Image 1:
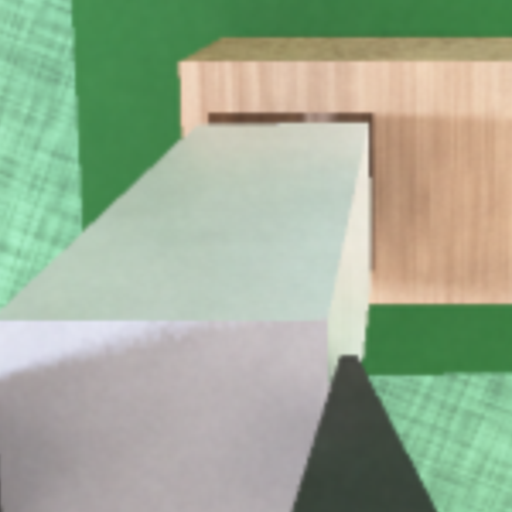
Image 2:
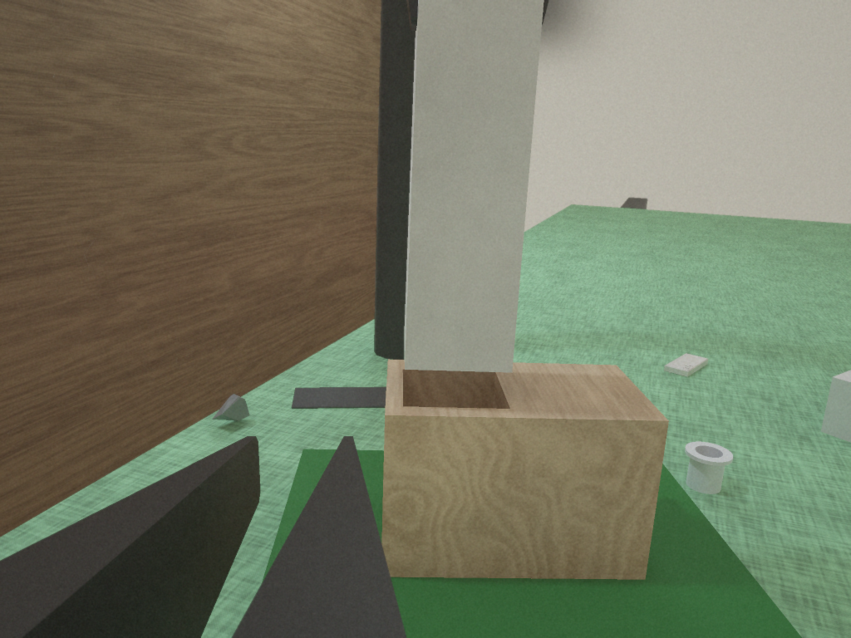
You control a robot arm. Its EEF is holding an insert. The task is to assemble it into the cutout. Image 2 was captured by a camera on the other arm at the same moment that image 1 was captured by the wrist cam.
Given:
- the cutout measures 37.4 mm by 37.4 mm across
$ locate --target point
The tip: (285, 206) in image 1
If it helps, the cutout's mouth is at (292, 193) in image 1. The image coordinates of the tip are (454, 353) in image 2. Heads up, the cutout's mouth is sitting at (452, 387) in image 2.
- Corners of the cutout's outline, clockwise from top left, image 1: (208, 113), (372, 113), (374, 272), (213, 272)
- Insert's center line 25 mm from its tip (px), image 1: (272, 236)
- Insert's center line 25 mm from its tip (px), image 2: (458, 287)
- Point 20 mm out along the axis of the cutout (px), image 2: (455, 336)
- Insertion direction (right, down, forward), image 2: [-0.04, 0.96, 0.27]
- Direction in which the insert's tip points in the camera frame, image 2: [-0.04, 0.96, 0.27]
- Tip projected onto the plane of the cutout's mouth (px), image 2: (452, 387)
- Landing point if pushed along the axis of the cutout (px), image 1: (291, 193)
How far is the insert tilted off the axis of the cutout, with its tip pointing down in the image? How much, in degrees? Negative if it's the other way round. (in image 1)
0
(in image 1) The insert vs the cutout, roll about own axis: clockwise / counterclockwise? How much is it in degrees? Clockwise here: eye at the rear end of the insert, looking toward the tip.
0°
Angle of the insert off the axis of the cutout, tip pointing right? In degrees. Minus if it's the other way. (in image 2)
0
